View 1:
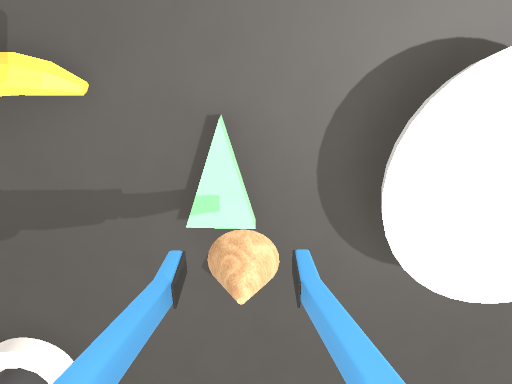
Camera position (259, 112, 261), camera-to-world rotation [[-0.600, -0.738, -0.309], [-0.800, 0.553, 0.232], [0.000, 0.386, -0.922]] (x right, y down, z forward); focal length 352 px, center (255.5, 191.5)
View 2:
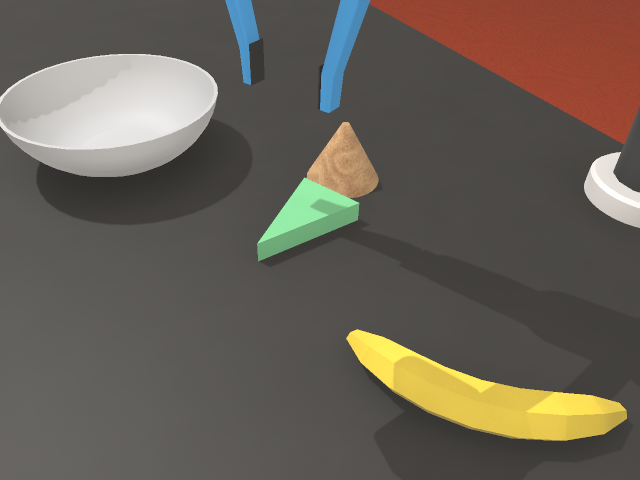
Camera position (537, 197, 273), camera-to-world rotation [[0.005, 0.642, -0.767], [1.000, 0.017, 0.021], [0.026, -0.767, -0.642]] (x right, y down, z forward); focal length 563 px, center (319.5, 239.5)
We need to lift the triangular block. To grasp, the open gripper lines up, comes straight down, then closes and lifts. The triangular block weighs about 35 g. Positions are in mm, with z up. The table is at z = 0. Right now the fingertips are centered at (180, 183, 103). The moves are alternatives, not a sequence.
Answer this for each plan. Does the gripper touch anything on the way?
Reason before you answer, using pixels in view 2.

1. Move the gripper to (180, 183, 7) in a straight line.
Path of the gripper's tip: (290, 93) to (291, 207)
Height above the table: 103 mm to 7 mm
After 87 mm, a finger hits the triangular block at (316, 215).
Answer: Yes

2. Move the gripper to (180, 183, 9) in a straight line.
Path of the gripper's tip: (290, 93) to (290, 204)
Height above the table: 103 mm to 9 mm
After 86 mm, a finger hits the triangular block at (316, 215).
Answer: Yes

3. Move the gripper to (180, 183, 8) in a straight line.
Path of the gripper's tip: (290, 93) to (291, 206)
Height above the table: 103 mm to 8 mm
After 86 mm, a finger hits the triangular block at (316, 214).
Answer: Yes
